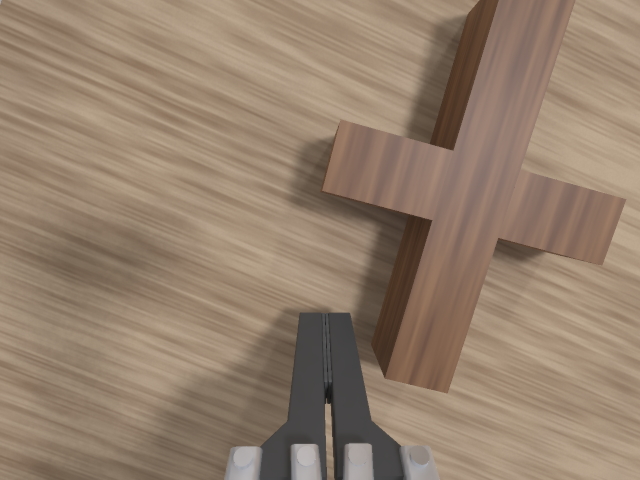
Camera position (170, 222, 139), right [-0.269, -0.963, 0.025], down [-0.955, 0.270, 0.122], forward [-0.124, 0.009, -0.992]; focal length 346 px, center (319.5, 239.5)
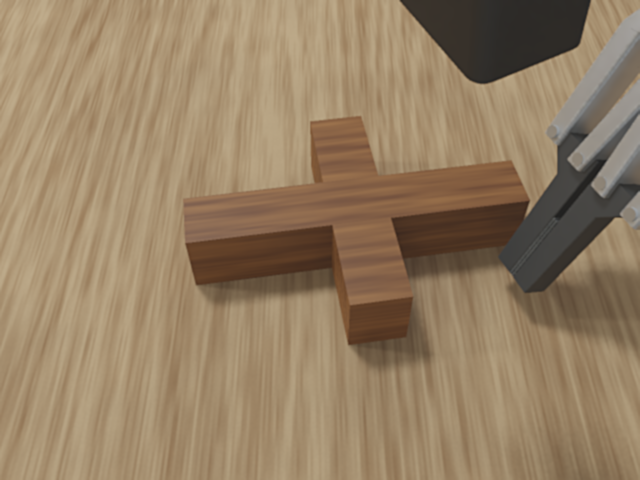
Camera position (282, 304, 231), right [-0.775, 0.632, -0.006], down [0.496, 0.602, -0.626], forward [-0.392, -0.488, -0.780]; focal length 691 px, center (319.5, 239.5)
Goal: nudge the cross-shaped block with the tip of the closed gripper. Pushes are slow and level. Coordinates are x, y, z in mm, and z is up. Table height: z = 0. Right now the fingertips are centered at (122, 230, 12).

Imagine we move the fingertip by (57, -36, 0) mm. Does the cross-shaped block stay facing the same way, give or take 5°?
No.

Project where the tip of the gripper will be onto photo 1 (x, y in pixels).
(378, 151)

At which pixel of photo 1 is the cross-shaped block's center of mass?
(458, 195)
